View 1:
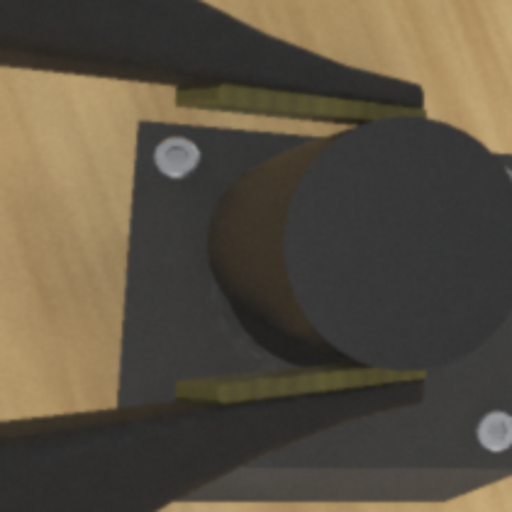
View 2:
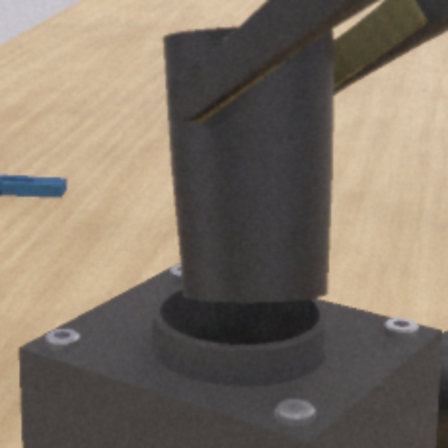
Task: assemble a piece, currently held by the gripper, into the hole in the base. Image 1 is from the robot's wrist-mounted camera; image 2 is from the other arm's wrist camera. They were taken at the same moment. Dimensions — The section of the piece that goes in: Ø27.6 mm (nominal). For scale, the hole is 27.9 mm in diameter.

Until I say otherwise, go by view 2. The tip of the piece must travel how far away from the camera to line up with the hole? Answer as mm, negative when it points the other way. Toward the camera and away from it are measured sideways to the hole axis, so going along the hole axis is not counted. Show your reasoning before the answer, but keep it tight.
View 2: leading end at (255, 294), hole at (239, 310)
View 1: leading end at (297, 243), hole at (327, 273)
Let g be the gap along the axis, d the offset away from view 2's camera, and s the offset to the right in view 2
s ≈ 2.7 mm
In view 2 it looks 2.8 mm out along the axis: 0.92 g + 0.39 d = 2.8
In view 1 it looks -5.6 mm across the axis (right is positive): 0.86 d - 0.5 s = -5.6
Solving: g = 5.1 mm, d = -4.9 mm
Answer: 4.9
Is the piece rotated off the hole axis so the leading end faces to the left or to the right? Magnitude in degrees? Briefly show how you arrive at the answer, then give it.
Leading end at (255, 294)
30 mm back along its center line: (250, 117)
If it were straight, that would be at (257, 123)
The difference has a component of 7.4 px to the left
At about 6.01 px/mm, that's 7.4 / 6.01 = 1.2 mm
Its upper end leans asin(1.2 / 30) = 2° that way, so its leading end points to the right
Answer: 2° right
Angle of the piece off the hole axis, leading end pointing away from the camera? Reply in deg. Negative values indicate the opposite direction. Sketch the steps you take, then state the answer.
If it were straight, the piece would be seen about 68° from end-on
It's seen about 84° from end-on
Its upper end leans 84 - 68 = 16° further from the camera, so its leading end points nearer to the camera
Answer: -16
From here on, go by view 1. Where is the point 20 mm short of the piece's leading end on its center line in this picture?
(344, 243)
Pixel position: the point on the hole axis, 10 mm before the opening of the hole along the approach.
(337, 257)
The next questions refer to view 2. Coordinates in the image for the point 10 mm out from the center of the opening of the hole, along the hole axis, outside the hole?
(240, 257)
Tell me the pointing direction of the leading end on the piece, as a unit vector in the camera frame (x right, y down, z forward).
[0.03, 1.00, -0.04]
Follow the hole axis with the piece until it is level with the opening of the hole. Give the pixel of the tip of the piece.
(254, 322)
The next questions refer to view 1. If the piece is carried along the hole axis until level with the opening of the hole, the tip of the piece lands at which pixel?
(293, 252)
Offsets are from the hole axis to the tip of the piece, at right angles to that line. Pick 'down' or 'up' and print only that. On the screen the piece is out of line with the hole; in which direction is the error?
up
